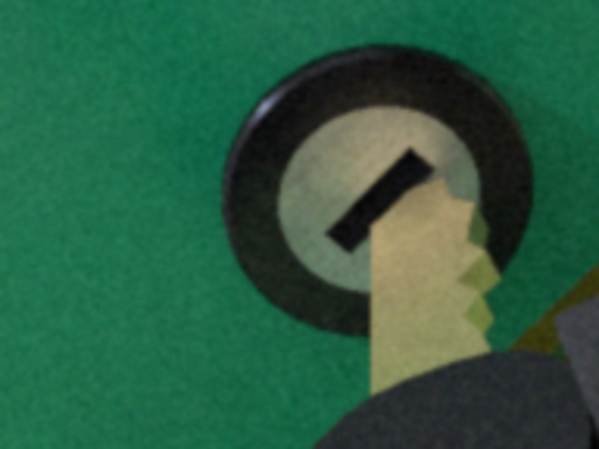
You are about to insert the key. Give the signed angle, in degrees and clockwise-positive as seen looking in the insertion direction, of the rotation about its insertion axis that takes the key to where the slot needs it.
-21.0°
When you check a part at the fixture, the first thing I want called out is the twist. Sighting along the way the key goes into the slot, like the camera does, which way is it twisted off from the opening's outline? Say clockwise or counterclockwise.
clockwise
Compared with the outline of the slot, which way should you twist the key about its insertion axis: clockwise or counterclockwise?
Twist it counterclockwise.
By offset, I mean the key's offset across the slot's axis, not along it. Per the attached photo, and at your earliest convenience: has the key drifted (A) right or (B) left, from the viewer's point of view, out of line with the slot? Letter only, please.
A
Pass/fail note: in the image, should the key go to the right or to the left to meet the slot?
To the left
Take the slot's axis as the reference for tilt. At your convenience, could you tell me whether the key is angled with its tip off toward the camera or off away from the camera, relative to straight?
Toward
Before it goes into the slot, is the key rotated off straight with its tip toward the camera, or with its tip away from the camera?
It's rotated with its tip toward the camera.
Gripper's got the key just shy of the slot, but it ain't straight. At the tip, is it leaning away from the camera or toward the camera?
Toward
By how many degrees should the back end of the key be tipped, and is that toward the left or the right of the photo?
8.4°, toward the right.
